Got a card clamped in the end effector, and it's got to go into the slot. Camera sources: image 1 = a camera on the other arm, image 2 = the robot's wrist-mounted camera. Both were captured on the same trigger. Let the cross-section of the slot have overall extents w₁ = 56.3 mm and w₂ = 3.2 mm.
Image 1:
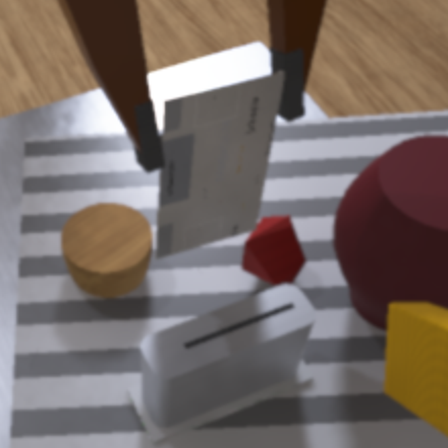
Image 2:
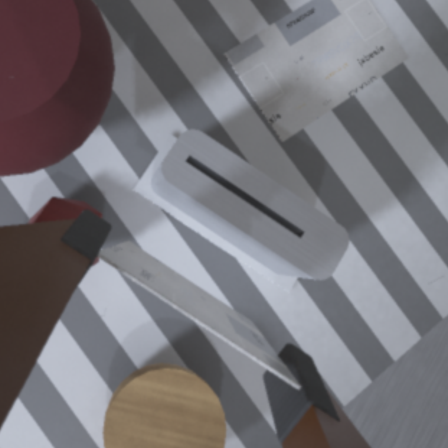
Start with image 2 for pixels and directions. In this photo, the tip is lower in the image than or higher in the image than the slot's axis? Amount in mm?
32.8 mm lower
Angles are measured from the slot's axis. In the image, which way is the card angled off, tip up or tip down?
Tip up
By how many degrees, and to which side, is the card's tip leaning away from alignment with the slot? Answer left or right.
7 degrees, right
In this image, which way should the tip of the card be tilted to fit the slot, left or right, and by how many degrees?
Left, 7 degrees
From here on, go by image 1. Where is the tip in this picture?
[206, 244]
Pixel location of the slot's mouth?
[239, 325]
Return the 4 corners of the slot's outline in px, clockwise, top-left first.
[183, 343], [291, 302], [295, 307], [186, 349]
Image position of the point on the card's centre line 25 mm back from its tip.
[211, 204]
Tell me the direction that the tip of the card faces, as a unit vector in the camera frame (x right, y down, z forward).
[0.03, 0.70, 0.72]
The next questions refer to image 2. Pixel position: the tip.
[189, 281]
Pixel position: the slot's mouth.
[245, 196]
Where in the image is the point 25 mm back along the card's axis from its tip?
[191, 289]
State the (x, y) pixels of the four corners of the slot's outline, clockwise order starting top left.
[189, 154], [304, 231], [300, 238], [185, 161]
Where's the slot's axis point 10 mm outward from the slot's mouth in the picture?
[251, 194]
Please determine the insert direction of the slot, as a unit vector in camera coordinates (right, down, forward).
[-0.15, 0.13, 0.98]
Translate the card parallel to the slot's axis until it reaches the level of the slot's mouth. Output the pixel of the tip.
[184, 280]
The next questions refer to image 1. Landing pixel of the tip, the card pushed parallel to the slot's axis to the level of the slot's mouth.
[204, 260]
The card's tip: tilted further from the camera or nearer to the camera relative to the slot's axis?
nearer
